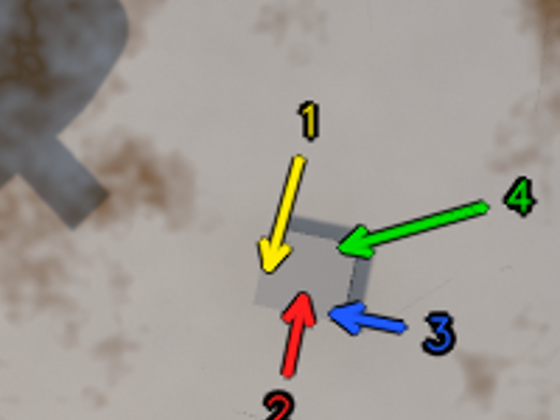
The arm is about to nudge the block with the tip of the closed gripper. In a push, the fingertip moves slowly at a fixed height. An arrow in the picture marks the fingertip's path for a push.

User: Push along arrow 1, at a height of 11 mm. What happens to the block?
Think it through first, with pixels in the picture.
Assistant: The push goes from [299, 160] to [268, 267].
In the picture, it goes mostly down.
The center of mass is at [308, 274].
The push's line passes left of the center of mass.
Pushing down, left of the center of mass, turns it counterclockwise.
Answer: It slides, and turns counterclockwise by about 45° (seen from above).
